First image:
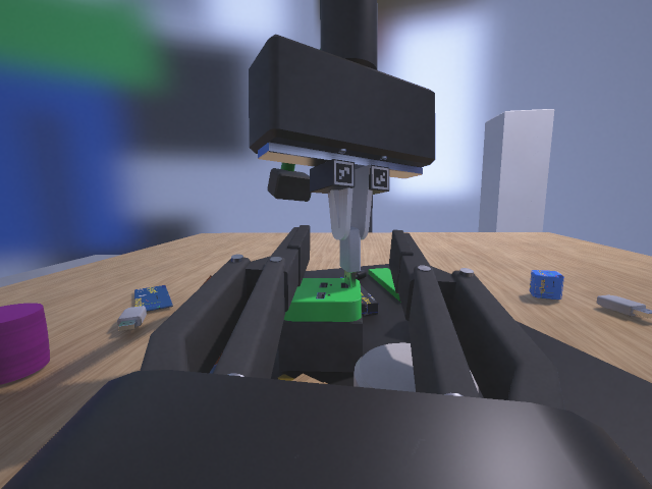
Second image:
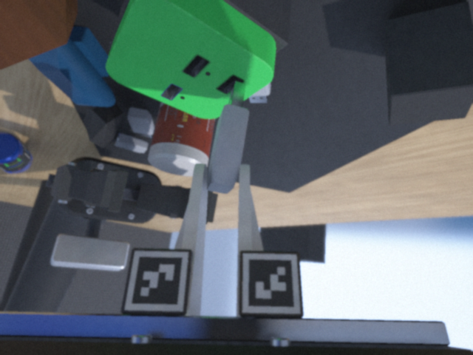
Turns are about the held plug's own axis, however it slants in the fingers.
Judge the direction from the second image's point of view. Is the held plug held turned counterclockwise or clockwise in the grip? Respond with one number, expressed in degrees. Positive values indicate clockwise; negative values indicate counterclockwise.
+12

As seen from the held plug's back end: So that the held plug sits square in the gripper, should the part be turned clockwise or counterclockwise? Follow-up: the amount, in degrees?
Counterclockwise, 12°
